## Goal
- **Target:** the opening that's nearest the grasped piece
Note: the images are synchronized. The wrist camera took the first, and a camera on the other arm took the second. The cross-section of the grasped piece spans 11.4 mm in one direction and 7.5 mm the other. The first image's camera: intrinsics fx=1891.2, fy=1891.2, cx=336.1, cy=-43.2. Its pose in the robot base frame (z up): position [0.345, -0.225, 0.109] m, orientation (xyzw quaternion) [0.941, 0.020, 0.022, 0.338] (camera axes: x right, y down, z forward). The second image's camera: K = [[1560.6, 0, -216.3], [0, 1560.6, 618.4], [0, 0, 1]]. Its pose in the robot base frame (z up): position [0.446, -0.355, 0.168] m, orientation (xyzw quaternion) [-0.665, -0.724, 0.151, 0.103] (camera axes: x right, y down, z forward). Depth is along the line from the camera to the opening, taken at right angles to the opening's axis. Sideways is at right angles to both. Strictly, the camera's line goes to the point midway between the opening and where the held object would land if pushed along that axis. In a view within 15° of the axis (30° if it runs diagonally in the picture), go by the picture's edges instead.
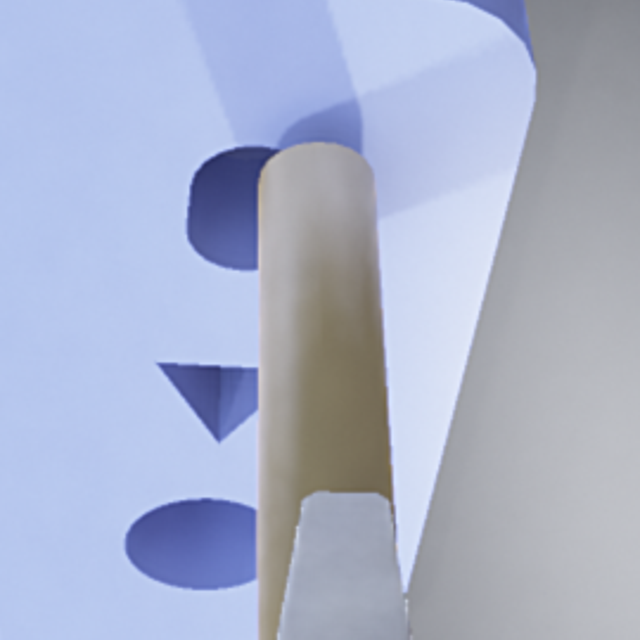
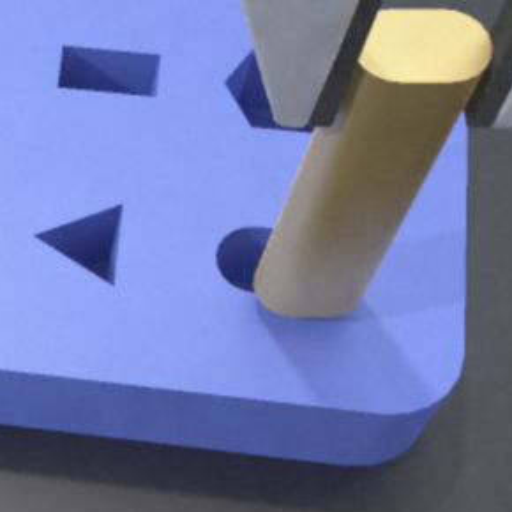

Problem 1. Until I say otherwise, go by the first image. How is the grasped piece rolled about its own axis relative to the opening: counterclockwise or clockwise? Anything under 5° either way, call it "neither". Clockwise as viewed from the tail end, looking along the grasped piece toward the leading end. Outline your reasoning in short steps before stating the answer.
Across its leading end, its midline runs from (259,205) to (375,202)
Matched to the opening, that would run from (259,200) to (374,207)
So it's rolled about 7° counterclockwise
Final answer: Counterclockwise

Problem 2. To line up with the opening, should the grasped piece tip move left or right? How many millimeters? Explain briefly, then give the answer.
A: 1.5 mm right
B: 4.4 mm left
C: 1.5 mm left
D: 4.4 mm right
Leading end at (317,204), opening at (250,210)
Gap along the axis ≈ 2.2 mm
Pushed straight in, it lands at (316,179)
Its miss has a component of 66.1 px right
Scale that way ≈ 15.03 px/mm
Offset = 66.1 / 15.03 = 4.4 mm
Final answer: B

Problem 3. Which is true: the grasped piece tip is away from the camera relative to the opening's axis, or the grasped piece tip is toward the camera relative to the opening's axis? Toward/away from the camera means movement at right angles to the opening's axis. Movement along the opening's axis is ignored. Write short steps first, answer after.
The first image: leading end at (317,204), opening at (250,210)
The second image: leading end at (308,285), opening at (273,261)
Let g be the gap along the axis, d the offset away from the first image's camera, and s the offset to the right in the first image
s ≈ 4.4 mm
In the first image it looks -0.4 mm out along the axis: 0.73 g + 0.68 d - 0.02 s = -0.4
In the second image it looks 4.3 mm across the axis (right is positive): -0.93 d + 0.38 s = 4.3
Solving: g = 2.2 mm, d = -2.8 mm
Final answer: Toward

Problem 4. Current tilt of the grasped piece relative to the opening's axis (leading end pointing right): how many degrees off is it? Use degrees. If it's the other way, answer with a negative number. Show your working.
Leading end at (317,204)
20 mm back along its center line: (324,462)
If it were straight, that would be at (324,462)
The difference has a component of 0.0 px left
At about 17.51 px/mm, that's 0.0 / 17.51 = 0.0 mm
Its tail end leans asin(0.0 / 20) = 0° that way
Final answer: 0

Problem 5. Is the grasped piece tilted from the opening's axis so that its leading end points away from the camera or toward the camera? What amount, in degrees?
0°
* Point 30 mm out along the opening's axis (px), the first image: (247,615)
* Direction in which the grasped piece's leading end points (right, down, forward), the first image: [-0.03, -0.64, 0.77]
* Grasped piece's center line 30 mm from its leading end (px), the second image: (398,95)
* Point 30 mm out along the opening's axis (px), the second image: (353,71)
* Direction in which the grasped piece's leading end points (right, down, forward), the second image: [0.05, 0.36, 0.93]
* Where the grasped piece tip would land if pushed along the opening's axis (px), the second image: (303,296)
